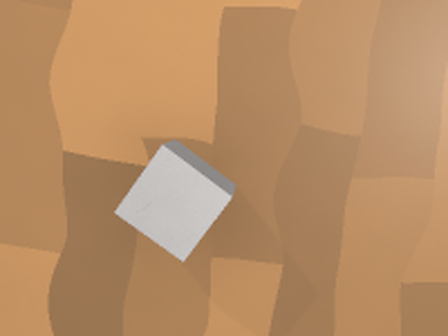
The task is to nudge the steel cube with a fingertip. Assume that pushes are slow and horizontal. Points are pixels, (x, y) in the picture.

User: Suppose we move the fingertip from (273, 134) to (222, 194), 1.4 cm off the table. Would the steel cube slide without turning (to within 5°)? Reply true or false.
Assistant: false
